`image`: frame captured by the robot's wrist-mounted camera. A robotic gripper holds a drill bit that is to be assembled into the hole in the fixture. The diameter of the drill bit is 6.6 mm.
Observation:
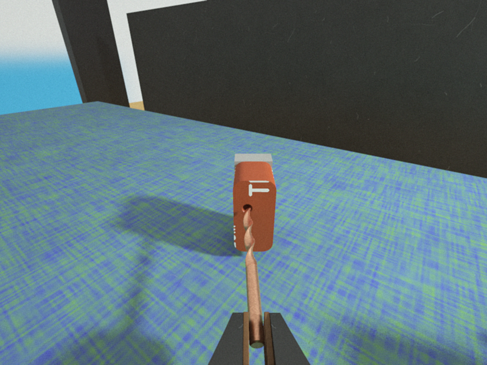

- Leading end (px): (247, 210)
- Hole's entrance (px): (247, 208)
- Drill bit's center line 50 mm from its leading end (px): (251, 270)
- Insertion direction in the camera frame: [0.01, -0.47, 0.88]
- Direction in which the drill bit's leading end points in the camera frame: [-0.03, -0.55, 0.84]
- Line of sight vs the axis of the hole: 34°
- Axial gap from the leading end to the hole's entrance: 3.6 mm
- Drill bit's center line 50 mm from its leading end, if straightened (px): (247, 264)
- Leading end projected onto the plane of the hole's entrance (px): (247, 208)
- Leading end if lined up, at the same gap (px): (247, 211)
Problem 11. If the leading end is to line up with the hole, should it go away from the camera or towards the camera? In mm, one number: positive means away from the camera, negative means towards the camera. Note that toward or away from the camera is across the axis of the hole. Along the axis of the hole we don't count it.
0.5
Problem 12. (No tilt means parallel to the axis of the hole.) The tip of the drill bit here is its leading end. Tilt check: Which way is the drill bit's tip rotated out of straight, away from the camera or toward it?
The tip is rotated 6° toward the camera.
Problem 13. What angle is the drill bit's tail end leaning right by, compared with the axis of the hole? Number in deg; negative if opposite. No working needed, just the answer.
2
